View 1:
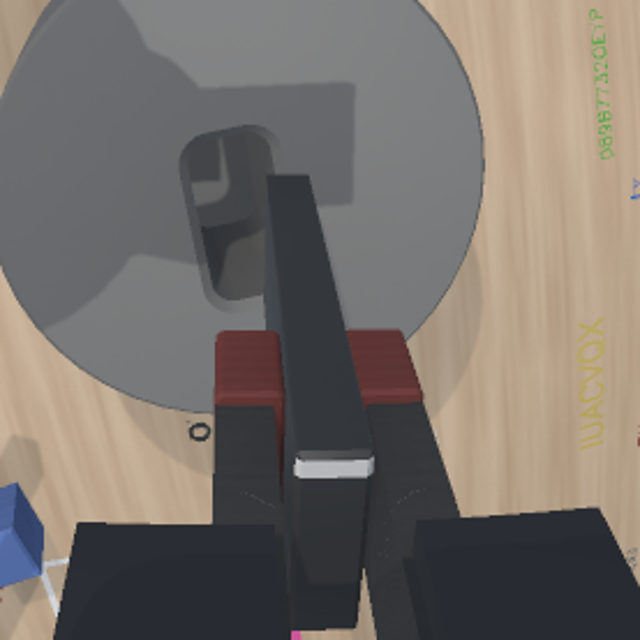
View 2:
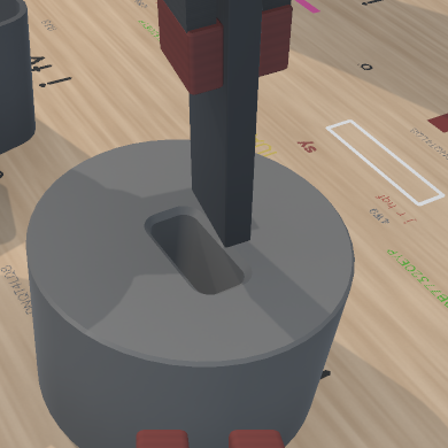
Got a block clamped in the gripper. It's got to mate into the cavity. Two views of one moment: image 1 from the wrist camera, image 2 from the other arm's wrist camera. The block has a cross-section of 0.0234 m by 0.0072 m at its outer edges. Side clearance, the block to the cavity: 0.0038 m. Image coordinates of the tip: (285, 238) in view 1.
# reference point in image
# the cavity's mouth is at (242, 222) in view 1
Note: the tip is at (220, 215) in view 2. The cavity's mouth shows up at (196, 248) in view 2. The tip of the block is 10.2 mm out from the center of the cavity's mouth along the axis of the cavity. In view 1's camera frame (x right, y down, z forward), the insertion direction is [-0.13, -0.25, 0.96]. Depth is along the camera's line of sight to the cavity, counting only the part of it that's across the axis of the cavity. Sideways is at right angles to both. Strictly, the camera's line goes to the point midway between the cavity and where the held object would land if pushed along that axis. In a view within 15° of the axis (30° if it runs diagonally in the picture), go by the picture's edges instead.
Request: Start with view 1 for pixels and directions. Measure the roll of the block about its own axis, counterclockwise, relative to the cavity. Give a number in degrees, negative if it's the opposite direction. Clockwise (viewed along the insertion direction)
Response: -10
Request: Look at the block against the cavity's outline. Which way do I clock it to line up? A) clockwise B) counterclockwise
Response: B
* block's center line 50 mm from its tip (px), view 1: (307, 395)
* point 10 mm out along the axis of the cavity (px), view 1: (251, 241)
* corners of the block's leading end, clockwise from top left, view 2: (193, 191), (214, 185), (248, 240), (226, 247)
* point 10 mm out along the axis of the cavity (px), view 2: (200, 220)
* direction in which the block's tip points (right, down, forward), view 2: [0.07, 0.64, 0.77]
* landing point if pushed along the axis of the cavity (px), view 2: (216, 243)
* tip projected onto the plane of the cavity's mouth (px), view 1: (275, 219)
